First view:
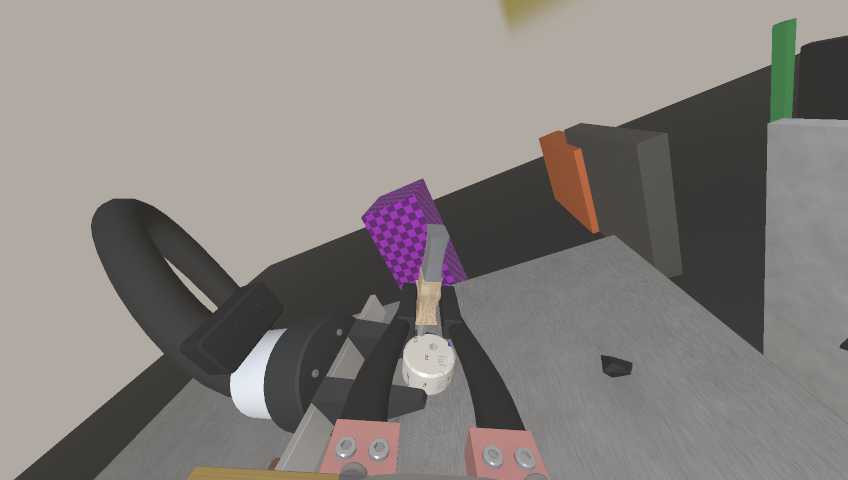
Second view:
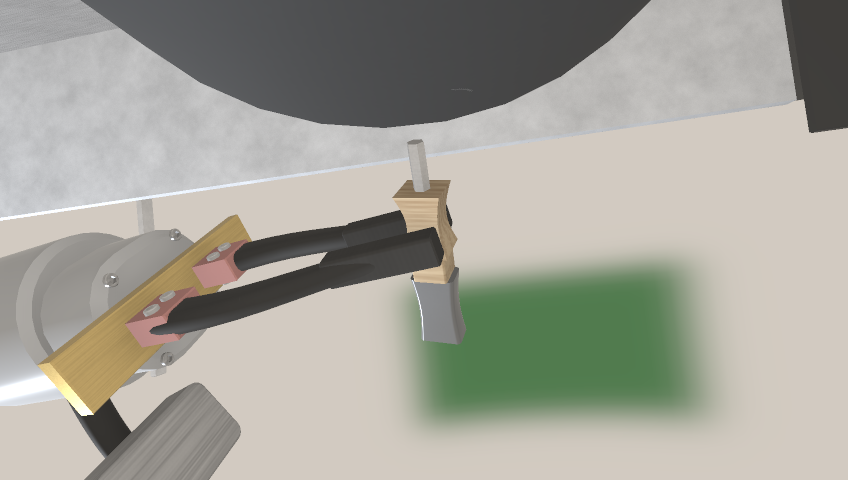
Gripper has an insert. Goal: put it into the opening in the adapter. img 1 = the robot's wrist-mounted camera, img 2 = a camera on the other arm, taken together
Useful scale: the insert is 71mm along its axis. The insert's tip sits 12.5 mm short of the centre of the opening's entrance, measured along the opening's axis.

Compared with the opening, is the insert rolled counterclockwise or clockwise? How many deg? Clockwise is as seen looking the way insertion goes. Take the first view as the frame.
Hard to tell from this view: somewhere between 4° clockwise and 25° counterclockwise. A closer look or another angle would help.
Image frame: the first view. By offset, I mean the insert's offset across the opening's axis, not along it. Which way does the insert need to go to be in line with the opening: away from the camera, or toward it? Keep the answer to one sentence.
It needs to go away from the camera.
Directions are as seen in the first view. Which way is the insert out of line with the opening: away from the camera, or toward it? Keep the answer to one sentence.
It is out of line toward the camera.
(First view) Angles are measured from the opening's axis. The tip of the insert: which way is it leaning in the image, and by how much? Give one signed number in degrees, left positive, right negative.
2°
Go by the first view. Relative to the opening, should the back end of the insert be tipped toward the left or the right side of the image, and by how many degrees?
Toward the left side, 2 degrees
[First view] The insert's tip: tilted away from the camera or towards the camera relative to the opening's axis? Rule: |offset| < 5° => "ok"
ok
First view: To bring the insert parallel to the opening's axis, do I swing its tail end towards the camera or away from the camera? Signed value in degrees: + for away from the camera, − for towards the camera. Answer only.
-1
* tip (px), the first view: [421, 333]
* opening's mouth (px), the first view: [433, 346]
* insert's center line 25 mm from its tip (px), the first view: [426, 302]
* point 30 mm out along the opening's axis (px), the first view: [438, 311]
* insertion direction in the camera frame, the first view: [-0.08, 0.87, 0.48]
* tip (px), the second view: [415, 141]
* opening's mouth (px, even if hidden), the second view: [420, 90]
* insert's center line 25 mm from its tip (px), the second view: [426, 219]
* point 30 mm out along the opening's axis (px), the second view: [431, 187]
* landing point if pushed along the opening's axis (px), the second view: [409, 96]
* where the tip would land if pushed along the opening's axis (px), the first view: [419, 347]
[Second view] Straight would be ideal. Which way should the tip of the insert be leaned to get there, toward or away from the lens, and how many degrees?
Away from the lens, 2°
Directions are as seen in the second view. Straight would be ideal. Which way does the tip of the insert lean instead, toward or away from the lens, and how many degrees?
Toward the lens, 2°
